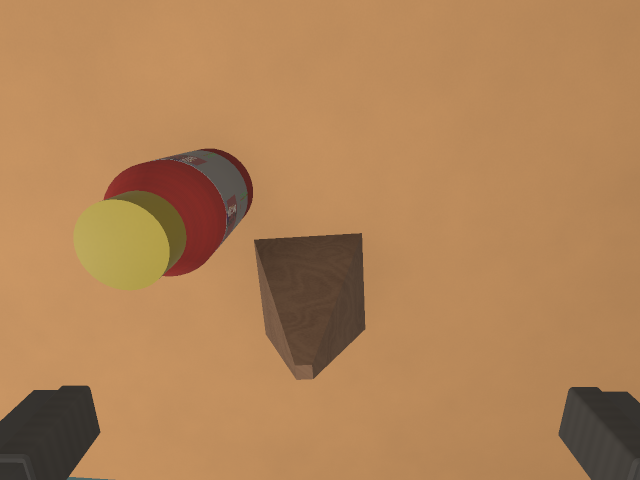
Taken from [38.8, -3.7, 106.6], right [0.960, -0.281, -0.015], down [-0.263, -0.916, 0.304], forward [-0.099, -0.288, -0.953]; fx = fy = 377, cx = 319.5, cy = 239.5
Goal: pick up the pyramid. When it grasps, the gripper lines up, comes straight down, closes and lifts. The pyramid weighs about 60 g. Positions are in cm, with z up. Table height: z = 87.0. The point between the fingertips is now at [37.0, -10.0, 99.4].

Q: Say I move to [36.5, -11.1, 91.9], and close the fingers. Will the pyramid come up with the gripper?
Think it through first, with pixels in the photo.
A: Open fingertips: [198, 305] and [449, 305]
Their height above the table: 4.9 cm
Way in: clear.
The fingers overlap it by 1.5 cm from their tips.
Width at the pads: 2.4 cm
Once gripped, the pads press on it about 20° from head-on.
Weight: about 60 g
Center of mass: [310, 303], 1.0 cm horizontally from the middle of where it's gripped
The pads can hold that.
Answer: Yes.
